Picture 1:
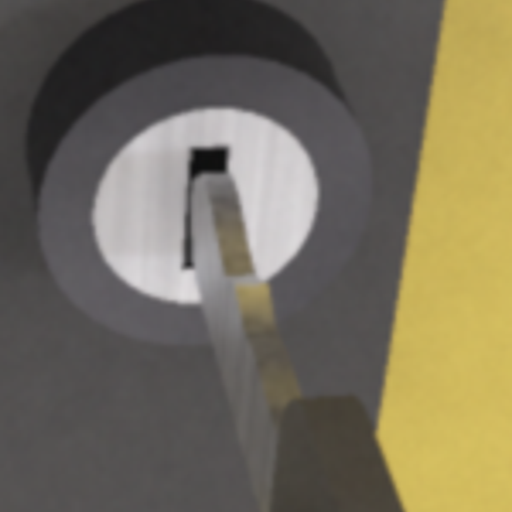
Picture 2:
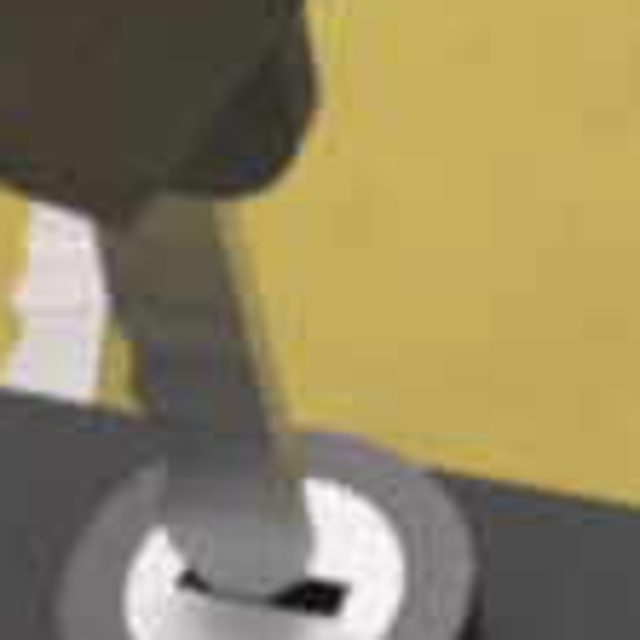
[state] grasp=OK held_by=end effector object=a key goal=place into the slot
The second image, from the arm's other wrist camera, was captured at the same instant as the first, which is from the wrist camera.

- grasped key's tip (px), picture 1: (206, 197)
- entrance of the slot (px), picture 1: (205, 209)
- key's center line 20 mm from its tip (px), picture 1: (262, 382)
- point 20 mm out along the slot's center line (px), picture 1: (261, 394)
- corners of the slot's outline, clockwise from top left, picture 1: (189, 146), (230, 144), (220, 268), (181, 270)
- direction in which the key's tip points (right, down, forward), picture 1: [-0.06, -0.64, 0.77]
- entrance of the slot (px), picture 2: (263, 585)
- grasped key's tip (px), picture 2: (246, 581)
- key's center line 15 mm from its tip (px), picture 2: (194, 390)
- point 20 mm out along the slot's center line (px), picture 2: (195, 324)
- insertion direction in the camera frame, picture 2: [0.17, 0.56, 0.81]
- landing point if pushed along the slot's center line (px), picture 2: (246, 583)
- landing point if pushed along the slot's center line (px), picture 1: (205, 196)
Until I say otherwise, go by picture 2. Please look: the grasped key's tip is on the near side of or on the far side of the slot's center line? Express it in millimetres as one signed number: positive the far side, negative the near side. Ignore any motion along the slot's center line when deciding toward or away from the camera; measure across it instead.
0
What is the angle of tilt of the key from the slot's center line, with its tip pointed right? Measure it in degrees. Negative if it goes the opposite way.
0
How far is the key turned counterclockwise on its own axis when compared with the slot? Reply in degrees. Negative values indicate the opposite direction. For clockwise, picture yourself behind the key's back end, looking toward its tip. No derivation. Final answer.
0
